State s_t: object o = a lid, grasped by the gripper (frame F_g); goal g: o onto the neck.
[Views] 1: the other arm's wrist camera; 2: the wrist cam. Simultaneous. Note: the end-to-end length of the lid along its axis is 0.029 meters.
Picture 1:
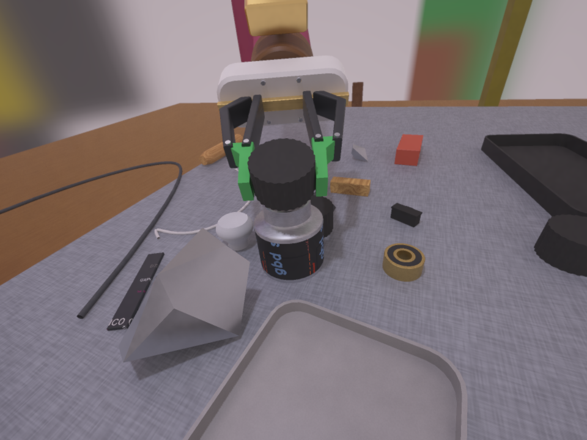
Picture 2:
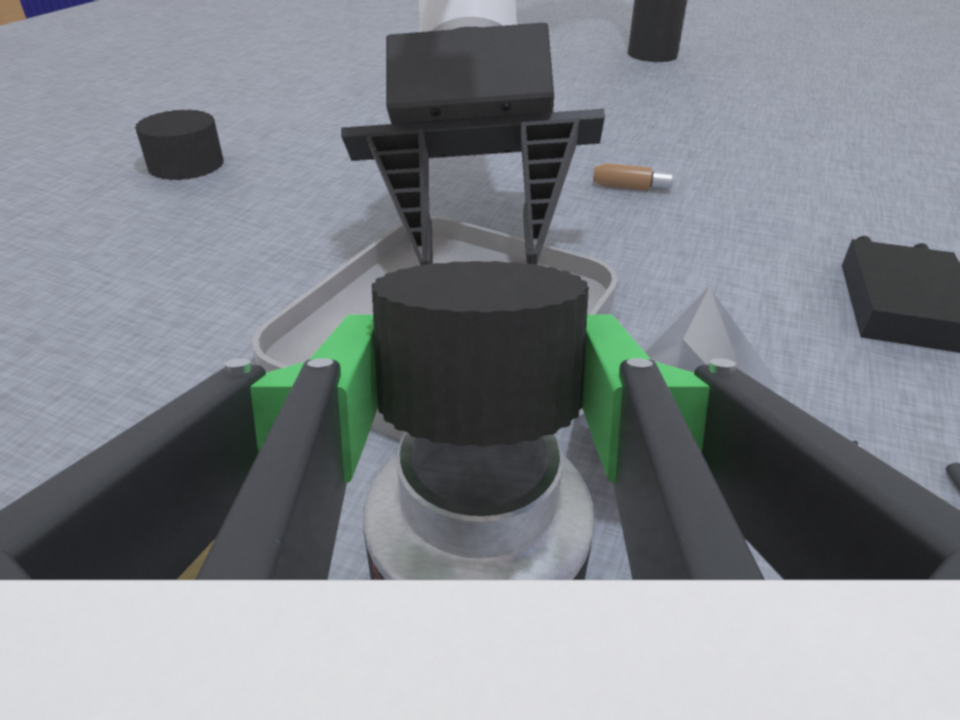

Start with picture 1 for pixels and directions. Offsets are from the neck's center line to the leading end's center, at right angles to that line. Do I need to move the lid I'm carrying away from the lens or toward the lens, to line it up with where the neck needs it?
I need to move it away from the lens.
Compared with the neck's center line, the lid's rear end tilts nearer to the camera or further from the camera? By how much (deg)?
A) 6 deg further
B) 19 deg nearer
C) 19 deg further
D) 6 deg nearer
B
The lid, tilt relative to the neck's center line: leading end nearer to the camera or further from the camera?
Further
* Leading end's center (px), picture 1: (284, 187)
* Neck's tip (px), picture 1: (286, 198)
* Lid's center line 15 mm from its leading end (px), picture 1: (282, 173)
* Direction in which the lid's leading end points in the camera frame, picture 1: [0.07, 0.60, 0.80]
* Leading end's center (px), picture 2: (479, 400)
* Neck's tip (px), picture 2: (479, 452)
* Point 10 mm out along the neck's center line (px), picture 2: (480, 422)
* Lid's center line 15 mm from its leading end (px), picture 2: (479, 340)
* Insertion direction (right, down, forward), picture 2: [-0.01, 0.78, 0.63]
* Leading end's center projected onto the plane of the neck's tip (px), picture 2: (479, 438)
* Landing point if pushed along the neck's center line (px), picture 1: (286, 201)
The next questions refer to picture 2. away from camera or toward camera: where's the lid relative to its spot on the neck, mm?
away from camera, 4 mm
